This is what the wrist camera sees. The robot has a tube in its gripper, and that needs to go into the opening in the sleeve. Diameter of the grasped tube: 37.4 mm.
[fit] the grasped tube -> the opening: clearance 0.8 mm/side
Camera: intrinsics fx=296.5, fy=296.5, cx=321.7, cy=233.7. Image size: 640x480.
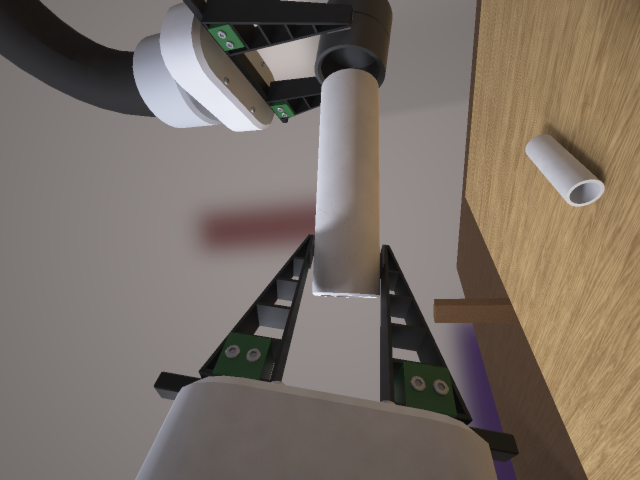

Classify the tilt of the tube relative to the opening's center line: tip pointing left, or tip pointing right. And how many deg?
6° left
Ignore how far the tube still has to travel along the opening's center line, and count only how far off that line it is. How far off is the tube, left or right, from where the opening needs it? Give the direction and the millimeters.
2 mm right
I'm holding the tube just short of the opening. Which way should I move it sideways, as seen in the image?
Left.
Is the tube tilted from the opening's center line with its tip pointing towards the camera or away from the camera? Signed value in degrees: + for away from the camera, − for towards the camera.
2
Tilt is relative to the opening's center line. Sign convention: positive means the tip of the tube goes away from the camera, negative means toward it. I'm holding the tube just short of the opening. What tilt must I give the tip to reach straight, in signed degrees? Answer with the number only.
-2
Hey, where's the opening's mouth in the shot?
(349, 74)
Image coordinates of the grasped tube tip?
(349, 90)
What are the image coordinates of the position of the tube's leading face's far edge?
(347, 108)
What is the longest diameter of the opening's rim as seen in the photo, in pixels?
58
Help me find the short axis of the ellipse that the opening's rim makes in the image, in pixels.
43
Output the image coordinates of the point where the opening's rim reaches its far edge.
(346, 93)
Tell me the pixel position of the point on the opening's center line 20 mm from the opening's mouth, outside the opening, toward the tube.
(345, 100)
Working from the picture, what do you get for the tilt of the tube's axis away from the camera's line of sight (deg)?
51
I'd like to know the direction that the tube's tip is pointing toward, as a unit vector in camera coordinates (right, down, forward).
[0.04, -0.97, 0.23]
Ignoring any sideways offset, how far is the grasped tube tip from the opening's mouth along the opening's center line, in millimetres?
13 mm
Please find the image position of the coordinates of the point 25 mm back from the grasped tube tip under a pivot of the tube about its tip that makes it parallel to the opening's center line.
(344, 124)
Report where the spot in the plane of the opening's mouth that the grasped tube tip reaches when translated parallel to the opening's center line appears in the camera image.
(352, 73)
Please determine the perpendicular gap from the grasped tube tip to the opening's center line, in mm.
2
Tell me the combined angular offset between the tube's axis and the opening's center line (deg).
7
